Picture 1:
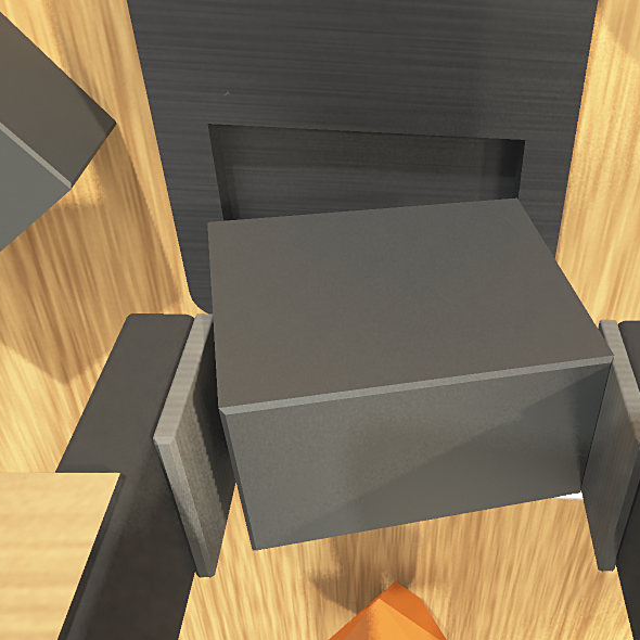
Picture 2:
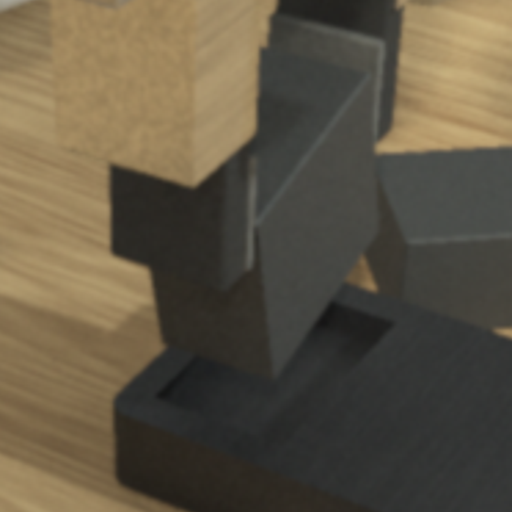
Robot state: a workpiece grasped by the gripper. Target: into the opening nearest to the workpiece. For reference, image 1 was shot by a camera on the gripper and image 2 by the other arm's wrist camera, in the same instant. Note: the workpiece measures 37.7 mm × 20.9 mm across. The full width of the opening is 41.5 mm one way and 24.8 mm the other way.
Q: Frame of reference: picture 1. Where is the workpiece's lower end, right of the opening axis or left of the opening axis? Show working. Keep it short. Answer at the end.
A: Leading end at (371, 280), opening at (371, 217)
Gap along the axis ≈ 13.8 mm
Pushed straight in, it lands at (375, 227)
Its miss has a component of 4.9 px right
Scale that way ≈ 7.06 px/mm
Offset = 4.9 / 7.06 = 0.7 mm
Answer: right
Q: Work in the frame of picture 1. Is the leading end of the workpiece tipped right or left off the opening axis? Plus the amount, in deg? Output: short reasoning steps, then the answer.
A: Leading end at (371, 280)
30 mm back along its center line: (422, 441)
If it were straight, that would be at (360, 440)
The difference has a component of 61.5 px right
At about 9.69 px/mm, that's 61.5 / 9.69 = 6.3 mm
Its rear end leans asin(6.3 / 30) = 12° that way, so its leading end points left
Answer: 12° left
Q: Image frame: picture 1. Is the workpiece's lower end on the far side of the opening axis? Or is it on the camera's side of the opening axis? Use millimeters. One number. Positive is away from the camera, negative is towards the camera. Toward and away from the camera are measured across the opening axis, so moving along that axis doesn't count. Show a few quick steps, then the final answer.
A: Picture 1: leading end at (371, 280), opening at (371, 217)
Picture 2: leading end at (272, 288), opening at (278, 358)
Let g be the gap along the axis, d the offset away from picture 1's camera, and s the offset to the right in picture 1
s ≈ 0.7 mm
In picture 1 it looks 7.9 mm out along the axis: 0.48 g + 0.88 d - 0.01 s = 7.9
In picture 2 it looks 11.4 mm out along the axis: 0.82 g + 0.3 d - 0.49 s = 11.4
Solving: g = 13.8 mm, d = 1.5 mm
Answer: 1.5
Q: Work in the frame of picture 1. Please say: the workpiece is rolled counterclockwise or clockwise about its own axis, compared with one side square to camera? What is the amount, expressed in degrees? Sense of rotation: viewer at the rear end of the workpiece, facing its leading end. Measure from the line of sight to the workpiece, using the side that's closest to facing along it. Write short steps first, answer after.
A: Across its leading end, its midline runs from (226, 294) to (505, 266)
Square to the camera, that would run from (235, 320) to (504, 241)
So it's rolled about 13° clockwise
Answer: 13° clockwise
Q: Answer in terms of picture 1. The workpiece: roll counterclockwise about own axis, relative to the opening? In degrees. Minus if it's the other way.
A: 1
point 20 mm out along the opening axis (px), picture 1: (365, 296)
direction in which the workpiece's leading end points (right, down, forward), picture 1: [-0.27, -0.69, 0.67]
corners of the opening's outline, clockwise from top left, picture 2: (153, 396), (274, 281), (396, 322), (282, 445)
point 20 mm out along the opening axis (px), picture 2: (283, 257)
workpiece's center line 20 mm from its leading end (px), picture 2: (262, 194)
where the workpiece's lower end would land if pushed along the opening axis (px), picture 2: (268, 357)
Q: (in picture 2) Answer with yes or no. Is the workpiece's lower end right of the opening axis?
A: no
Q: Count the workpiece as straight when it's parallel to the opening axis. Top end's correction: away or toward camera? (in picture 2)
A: away
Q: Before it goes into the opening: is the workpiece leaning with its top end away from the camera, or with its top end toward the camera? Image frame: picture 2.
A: toward
